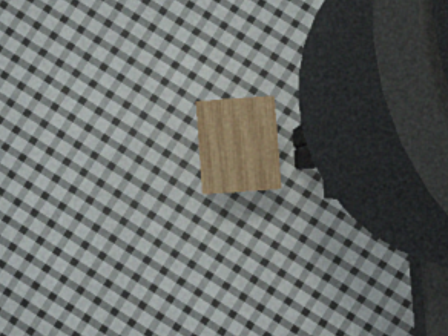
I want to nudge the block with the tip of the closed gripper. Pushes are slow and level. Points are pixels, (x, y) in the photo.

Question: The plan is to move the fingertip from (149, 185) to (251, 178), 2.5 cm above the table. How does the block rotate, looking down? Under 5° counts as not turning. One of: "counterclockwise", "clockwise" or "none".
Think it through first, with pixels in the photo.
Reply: In the photo, it goes mostly right.
The center of mass is at (234, 149).
The push's line passes below the center of mass.
Pushing right, below the center of mass, turns it counterclockwise.
Answer: counterclockwise
